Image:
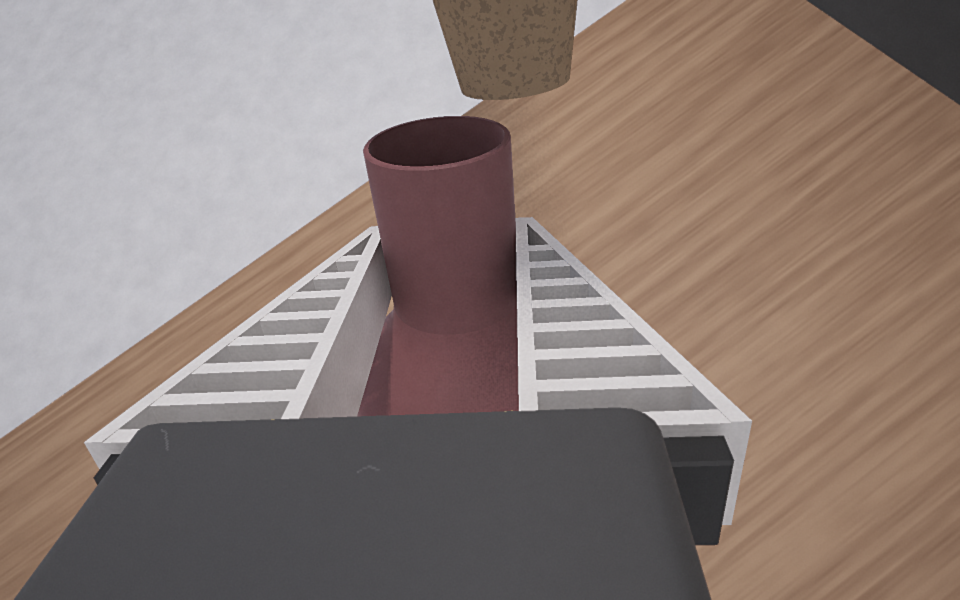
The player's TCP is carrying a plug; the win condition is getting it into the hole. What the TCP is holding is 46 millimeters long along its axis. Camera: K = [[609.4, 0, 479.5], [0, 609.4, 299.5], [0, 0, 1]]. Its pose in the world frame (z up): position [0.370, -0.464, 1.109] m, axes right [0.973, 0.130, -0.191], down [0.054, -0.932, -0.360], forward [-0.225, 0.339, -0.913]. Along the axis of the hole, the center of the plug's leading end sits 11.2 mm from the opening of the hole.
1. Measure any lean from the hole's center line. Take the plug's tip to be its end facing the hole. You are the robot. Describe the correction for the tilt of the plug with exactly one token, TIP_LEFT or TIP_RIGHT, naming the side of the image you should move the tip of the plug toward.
TIP_LEFT
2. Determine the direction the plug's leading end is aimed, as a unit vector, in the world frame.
[0.05, -0.57, -0.82]
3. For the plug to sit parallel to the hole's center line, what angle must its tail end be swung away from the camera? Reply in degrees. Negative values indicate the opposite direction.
-1.1
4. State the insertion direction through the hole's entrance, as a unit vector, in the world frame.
[0.00, -0.56, -0.83]
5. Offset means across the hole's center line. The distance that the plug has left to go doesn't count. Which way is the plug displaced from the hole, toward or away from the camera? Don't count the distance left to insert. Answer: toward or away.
away
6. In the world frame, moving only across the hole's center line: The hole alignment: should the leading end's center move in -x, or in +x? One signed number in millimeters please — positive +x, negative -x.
-19.0
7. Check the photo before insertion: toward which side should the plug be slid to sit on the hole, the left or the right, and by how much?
The left, 20.0 mm
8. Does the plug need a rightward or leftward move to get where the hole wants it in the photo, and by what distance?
Leftward, 20.0 mm
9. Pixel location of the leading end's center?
[515, 83]
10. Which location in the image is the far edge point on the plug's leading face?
[511, 70]
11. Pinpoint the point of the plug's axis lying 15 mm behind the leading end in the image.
[508, 14]
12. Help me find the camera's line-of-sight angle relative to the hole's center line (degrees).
70.7°
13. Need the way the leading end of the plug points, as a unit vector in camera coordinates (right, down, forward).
[0.14, 0.83, 0.55]
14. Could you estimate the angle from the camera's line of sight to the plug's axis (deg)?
75.9°
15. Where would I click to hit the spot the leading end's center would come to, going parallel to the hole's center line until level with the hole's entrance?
[517, 129]
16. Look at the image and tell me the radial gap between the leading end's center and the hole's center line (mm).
20.1 mm
